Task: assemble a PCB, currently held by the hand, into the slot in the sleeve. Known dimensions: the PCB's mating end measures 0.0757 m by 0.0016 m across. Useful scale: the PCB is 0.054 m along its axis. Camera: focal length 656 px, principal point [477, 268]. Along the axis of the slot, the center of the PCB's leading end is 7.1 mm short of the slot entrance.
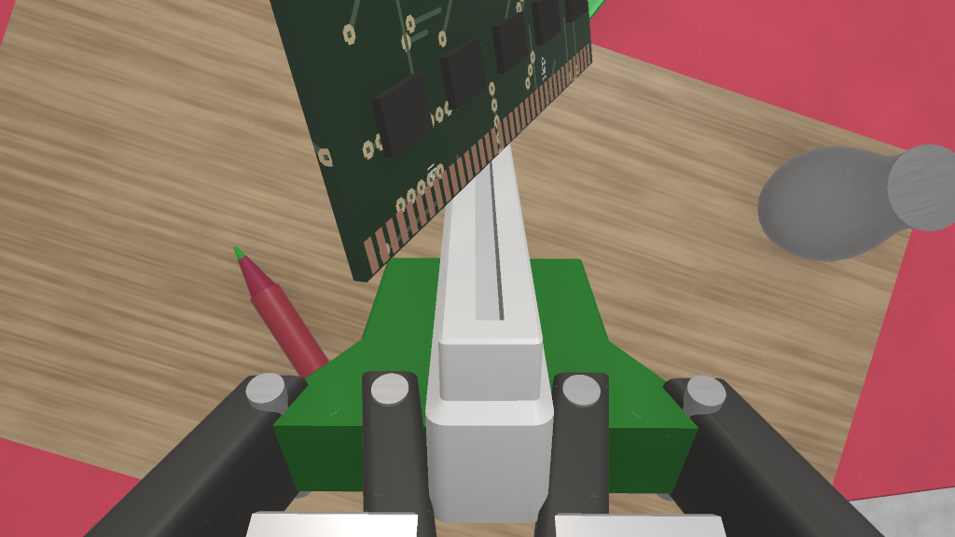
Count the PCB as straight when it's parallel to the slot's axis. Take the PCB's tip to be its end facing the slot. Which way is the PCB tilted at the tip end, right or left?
Right

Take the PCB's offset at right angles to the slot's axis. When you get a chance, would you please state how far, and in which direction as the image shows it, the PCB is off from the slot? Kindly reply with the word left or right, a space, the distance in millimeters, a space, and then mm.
right 4 mm

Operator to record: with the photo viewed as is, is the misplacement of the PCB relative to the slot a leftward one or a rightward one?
Rightward

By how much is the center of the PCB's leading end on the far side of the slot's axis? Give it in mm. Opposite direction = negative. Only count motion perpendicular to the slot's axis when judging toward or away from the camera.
-2

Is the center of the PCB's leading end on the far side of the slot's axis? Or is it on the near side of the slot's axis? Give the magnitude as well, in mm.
2 mm to the near side

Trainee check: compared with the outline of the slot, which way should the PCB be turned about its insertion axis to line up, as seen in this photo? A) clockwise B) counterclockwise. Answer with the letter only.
B

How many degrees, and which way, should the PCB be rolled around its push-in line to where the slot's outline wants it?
26° counterclockwise.

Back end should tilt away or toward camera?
away

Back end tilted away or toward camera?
toward
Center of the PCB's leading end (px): [509, 139]
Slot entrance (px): [484, 182]
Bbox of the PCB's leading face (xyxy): [363, 66, 590, 275]
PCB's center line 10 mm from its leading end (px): [499, 68]
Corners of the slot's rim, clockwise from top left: [474, 116], [488, 116], [504, 317], [475, 317]
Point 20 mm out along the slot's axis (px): [485, 41]
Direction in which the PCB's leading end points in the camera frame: [0.16, 0.85, 0.50]
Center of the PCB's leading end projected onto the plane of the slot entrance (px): [508, 187]
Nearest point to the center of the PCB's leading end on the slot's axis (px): [484, 135]
